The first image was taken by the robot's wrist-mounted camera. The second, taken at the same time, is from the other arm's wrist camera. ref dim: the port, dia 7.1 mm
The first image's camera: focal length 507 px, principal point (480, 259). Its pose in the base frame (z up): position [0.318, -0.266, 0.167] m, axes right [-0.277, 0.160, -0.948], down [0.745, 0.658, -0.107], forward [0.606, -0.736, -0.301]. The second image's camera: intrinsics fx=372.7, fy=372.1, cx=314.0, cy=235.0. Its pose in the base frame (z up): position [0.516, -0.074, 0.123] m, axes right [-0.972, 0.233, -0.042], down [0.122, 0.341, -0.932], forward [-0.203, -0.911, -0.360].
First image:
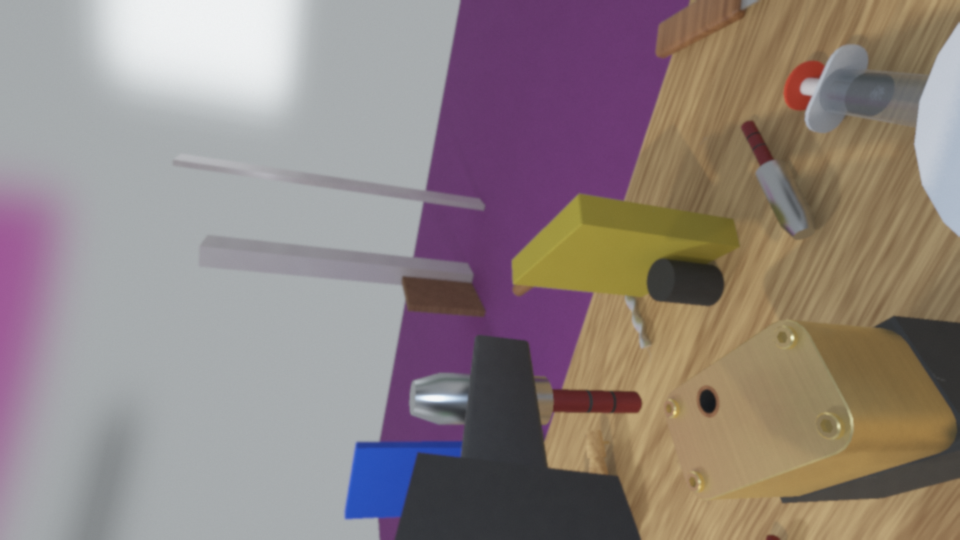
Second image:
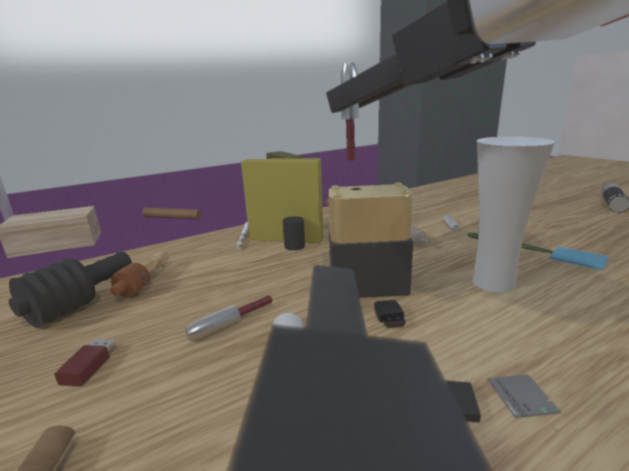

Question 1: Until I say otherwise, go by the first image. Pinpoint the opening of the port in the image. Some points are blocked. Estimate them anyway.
(707, 401)
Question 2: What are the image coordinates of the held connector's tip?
(637, 402)
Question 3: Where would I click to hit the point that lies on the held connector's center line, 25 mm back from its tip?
(559, 400)
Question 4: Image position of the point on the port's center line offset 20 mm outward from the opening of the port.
(651, 399)
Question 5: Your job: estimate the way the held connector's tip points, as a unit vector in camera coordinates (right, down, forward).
[0.95, 0.10, 0.28]
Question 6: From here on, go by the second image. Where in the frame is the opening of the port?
(355, 189)
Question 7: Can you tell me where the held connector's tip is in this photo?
(351, 160)
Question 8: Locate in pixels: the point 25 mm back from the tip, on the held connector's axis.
(350, 125)
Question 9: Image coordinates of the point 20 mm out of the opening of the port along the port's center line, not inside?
(355, 163)
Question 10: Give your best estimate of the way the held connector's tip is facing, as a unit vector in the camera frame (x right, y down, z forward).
[0.07, 0.93, 0.36]
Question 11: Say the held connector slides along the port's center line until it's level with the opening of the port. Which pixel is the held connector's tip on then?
(351, 189)
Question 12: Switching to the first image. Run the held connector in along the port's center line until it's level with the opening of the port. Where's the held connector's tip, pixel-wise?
(700, 404)
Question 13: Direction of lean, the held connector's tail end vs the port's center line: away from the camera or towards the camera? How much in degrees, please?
1.3° away
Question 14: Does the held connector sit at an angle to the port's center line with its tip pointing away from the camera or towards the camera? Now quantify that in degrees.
1.3° towards
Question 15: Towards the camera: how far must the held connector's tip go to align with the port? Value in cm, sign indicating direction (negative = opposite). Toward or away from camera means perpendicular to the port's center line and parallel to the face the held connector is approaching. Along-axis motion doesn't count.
0.33
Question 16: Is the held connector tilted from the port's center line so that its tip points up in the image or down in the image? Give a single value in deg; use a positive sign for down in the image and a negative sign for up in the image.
-0.3
